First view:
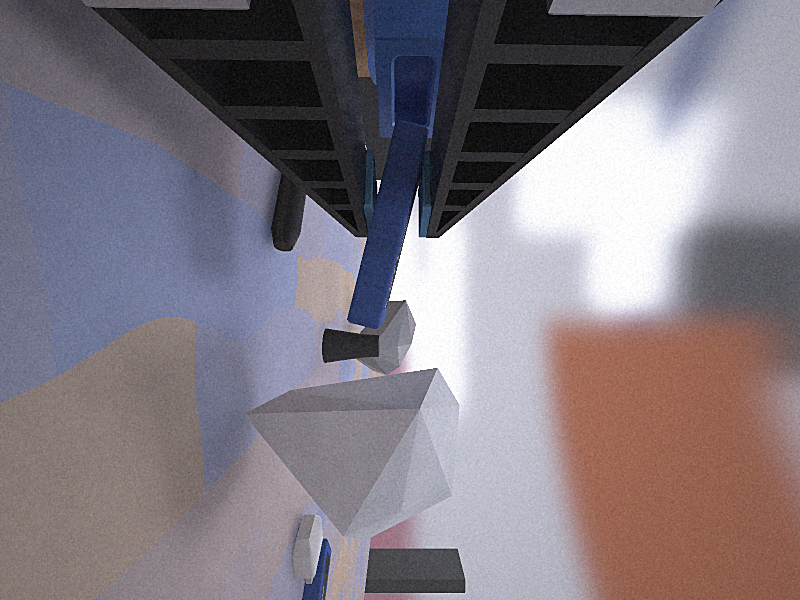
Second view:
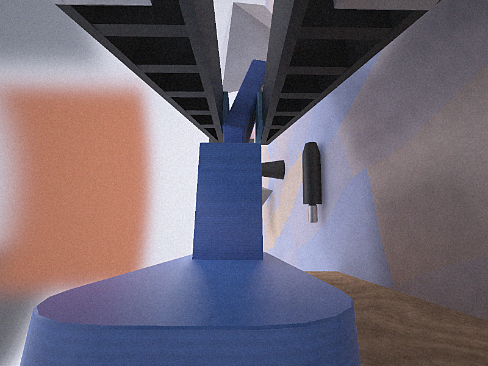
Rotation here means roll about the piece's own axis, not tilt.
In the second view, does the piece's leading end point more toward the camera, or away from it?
Toward
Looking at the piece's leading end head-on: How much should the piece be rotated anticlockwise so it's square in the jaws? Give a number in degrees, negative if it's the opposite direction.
2.3
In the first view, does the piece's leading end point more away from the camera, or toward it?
Away
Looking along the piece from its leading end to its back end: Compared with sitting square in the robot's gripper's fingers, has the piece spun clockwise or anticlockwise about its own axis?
Clockwise
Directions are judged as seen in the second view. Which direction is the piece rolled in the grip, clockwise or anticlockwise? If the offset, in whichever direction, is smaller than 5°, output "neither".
neither
